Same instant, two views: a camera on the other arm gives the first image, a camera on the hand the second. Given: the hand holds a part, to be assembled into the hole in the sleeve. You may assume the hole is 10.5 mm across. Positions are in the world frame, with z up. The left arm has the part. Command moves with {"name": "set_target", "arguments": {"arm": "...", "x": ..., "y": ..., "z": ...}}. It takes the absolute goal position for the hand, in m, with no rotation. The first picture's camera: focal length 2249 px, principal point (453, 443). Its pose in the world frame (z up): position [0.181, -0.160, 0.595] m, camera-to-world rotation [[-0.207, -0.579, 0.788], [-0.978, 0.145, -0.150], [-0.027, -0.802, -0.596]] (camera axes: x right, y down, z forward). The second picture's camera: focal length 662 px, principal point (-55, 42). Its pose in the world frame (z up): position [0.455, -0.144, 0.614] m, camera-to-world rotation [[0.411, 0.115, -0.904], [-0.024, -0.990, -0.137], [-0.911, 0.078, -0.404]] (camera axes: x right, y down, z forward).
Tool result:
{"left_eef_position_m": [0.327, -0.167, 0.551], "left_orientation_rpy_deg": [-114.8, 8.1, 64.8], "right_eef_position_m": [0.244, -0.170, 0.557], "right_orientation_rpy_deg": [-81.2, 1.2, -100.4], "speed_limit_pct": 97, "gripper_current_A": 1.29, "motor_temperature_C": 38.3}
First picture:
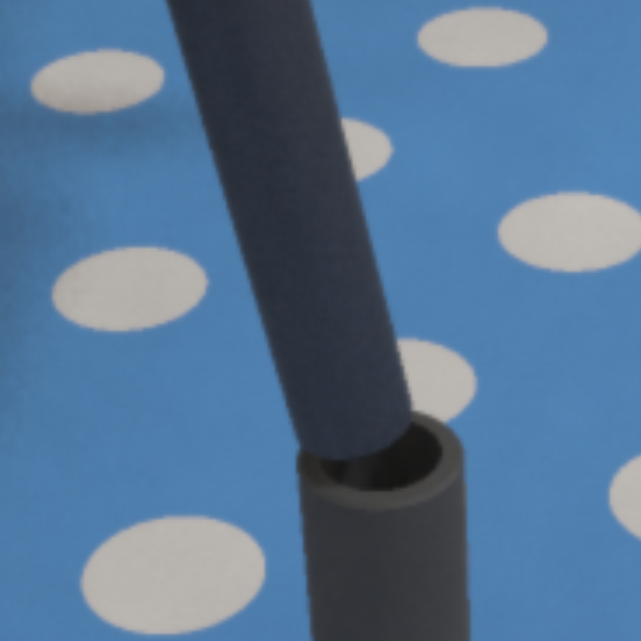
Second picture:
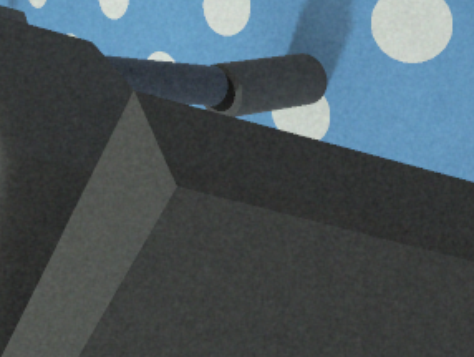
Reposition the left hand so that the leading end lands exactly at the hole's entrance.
{"name": "set_target", "arguments": {"arm": "left", "x": 0.326, "y": -0.169, "z": 0.549}}

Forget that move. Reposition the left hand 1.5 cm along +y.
{"name": "set_target", "arguments": {"arm": "left", "x": 0.327, "y": -0.152, "z": 0.551}}
